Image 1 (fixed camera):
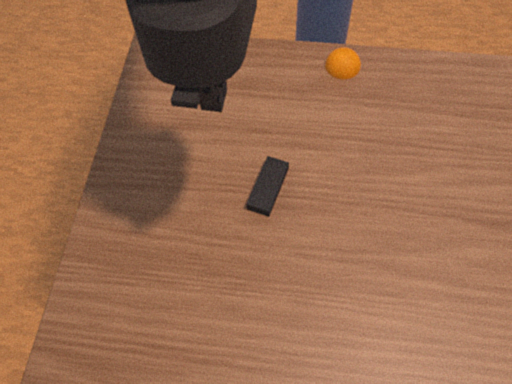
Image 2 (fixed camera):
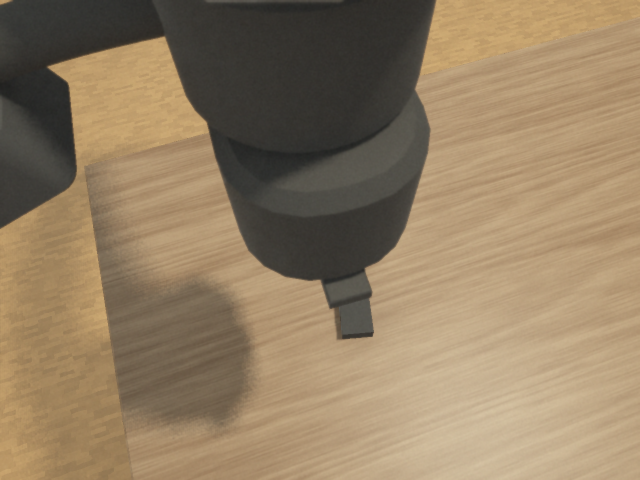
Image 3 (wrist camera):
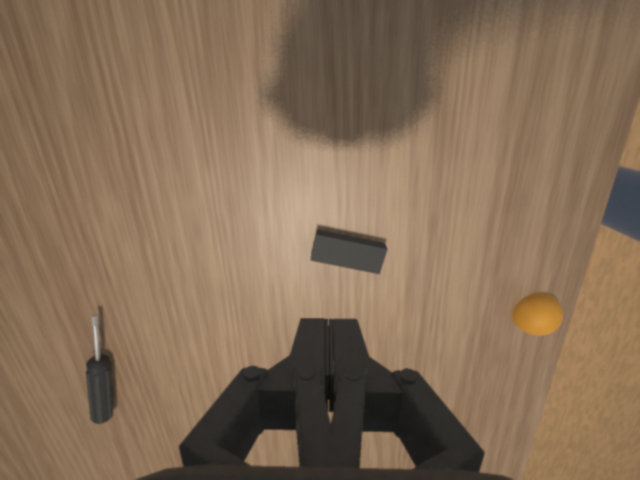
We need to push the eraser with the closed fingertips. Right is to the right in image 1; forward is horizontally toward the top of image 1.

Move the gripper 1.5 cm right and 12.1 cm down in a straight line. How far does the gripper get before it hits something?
All the way
